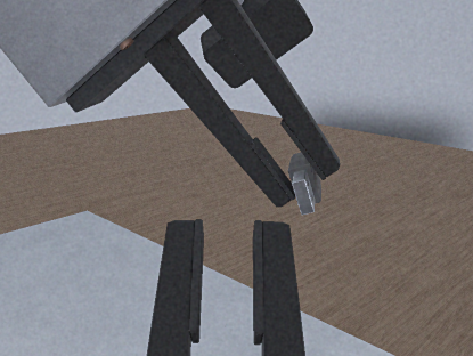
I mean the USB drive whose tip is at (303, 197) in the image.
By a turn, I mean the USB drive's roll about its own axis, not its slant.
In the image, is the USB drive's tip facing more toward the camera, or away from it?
toward
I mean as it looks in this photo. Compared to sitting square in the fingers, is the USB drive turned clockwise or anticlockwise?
clockwise
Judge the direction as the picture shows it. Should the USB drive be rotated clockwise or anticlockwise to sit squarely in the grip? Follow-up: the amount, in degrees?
20° anticlockwise
